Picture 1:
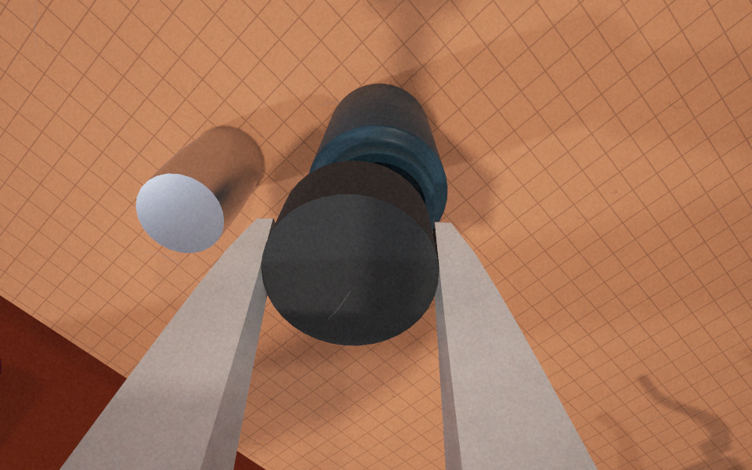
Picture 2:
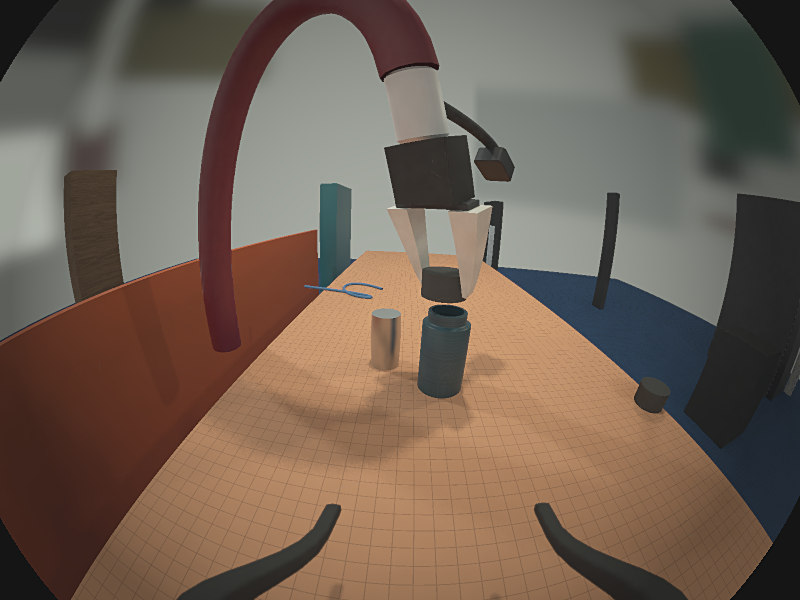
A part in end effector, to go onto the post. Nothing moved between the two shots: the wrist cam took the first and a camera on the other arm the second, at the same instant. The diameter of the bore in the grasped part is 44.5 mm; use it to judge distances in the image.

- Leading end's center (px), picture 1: (355, 232)
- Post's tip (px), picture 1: (376, 209)

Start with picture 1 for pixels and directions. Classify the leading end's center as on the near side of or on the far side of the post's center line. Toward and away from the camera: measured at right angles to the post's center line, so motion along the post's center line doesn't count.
Far side
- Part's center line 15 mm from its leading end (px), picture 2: (444, 282)

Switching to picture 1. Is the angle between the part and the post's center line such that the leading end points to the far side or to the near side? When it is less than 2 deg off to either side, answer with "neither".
neither

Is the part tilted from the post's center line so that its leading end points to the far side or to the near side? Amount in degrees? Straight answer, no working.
0.0 deg

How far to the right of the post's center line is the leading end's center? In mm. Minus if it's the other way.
-6

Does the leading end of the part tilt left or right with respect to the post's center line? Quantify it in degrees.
0.0 deg
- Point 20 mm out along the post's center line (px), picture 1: (375, 235)
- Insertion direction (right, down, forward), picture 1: [0.03, -0.47, 0.88]
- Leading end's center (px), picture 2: (443, 296)
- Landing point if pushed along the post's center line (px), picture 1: (357, 213)
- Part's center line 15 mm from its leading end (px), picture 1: (352, 255)
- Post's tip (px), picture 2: (448, 310)
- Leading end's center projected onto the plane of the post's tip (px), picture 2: (442, 309)

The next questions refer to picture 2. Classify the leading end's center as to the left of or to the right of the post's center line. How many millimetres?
6 mm left
